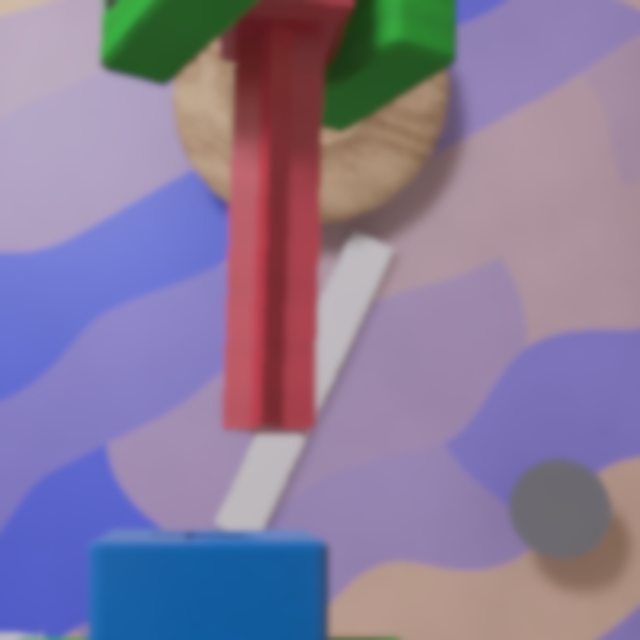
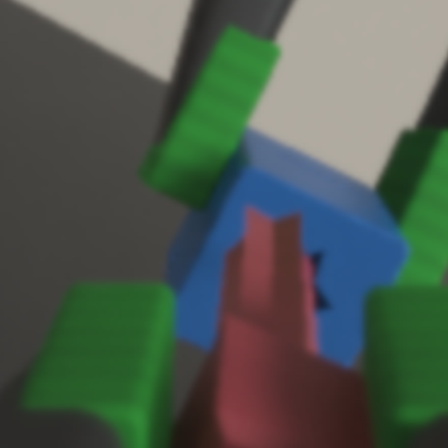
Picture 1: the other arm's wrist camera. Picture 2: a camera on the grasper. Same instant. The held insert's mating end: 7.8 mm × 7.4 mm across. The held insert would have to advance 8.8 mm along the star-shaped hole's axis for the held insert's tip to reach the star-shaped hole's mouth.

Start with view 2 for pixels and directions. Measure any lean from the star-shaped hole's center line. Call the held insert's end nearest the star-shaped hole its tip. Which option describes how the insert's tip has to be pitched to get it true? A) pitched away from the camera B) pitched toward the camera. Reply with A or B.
A

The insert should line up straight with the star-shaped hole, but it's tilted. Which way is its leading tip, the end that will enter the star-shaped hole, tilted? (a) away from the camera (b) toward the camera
b

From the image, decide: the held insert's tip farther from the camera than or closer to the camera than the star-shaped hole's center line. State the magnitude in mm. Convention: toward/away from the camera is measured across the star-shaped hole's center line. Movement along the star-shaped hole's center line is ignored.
7.1 mm closer

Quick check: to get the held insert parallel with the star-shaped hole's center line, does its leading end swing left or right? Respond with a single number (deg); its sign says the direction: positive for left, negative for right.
4

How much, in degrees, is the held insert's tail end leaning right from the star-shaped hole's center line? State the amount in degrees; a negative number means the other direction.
-4

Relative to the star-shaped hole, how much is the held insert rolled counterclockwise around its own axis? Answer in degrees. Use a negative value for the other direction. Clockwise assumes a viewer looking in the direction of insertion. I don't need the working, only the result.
3

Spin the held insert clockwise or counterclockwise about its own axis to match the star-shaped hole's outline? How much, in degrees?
3° clockwise
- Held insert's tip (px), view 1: [271, 431]
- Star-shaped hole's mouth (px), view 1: [209, 534]
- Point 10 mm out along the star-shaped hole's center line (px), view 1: [209, 419]
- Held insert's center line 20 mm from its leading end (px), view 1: [277, 198]
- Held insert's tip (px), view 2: [269, 244]
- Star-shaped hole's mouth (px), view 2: [286, 287]
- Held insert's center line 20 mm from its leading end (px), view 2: [268, 327]
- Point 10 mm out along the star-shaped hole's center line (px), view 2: [295, 320]
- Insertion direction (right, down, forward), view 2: [-0.10, -0.09, 0.99]
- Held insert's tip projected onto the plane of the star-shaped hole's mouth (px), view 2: [264, 219]
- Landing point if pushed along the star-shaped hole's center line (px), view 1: [271, 538]
